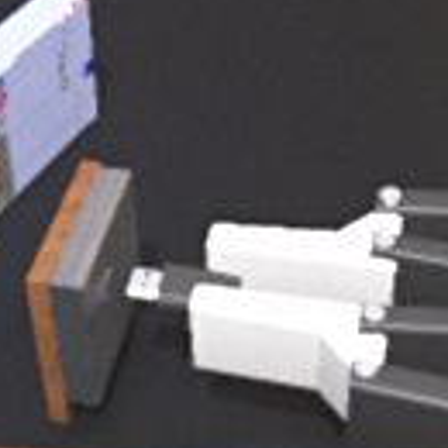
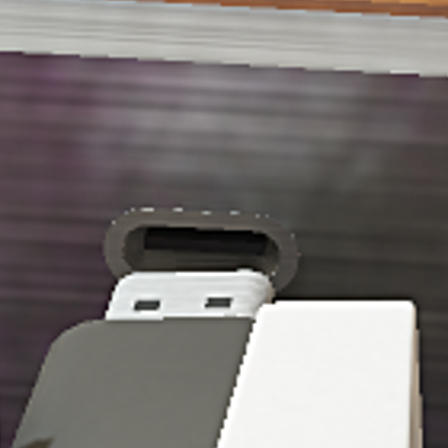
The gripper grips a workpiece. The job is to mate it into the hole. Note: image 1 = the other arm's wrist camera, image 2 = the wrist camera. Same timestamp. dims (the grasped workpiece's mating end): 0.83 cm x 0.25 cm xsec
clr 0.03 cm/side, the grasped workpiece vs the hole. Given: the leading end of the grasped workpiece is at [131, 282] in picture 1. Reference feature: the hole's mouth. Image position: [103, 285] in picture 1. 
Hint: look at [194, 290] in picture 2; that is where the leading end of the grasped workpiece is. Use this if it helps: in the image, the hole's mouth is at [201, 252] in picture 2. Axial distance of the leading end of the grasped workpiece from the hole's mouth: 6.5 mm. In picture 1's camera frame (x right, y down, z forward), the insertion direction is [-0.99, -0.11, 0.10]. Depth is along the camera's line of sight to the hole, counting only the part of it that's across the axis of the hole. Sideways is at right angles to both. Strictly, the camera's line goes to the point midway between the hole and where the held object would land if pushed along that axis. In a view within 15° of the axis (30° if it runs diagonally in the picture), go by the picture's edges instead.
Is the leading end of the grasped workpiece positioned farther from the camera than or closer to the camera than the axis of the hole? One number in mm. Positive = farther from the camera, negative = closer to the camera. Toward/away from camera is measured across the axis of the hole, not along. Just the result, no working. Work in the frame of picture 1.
-0.3

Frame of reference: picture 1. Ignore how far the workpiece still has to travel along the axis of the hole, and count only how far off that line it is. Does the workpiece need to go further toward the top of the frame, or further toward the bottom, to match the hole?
Further toward the bottom

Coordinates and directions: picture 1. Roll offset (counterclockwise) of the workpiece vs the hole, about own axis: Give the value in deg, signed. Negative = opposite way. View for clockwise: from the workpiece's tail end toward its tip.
5

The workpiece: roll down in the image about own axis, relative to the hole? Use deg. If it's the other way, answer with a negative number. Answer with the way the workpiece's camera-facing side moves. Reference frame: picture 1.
5

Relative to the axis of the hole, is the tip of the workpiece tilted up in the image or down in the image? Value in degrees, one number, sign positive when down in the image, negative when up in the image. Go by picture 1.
-1

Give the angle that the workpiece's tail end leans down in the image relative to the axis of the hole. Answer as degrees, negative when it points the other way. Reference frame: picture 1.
1

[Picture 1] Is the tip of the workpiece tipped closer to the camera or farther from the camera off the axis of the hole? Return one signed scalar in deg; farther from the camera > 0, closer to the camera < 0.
-3

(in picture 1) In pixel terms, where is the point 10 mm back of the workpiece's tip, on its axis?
[173, 288]

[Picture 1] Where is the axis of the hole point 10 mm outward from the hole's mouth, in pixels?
[145, 290]

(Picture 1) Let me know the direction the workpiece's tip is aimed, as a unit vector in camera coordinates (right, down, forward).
[-0.99, -0.13, 0.04]

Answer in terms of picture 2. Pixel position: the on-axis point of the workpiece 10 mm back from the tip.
[162, 402]

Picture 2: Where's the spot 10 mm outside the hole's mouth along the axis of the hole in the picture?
[166, 345]

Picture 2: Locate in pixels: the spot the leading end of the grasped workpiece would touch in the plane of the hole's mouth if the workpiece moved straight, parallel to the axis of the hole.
[216, 232]

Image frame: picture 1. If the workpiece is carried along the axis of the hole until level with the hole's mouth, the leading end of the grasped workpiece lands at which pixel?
[104, 278]

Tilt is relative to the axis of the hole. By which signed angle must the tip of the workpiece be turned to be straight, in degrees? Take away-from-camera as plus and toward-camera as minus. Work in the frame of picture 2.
+3°

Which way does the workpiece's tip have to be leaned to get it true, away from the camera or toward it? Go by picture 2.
Away
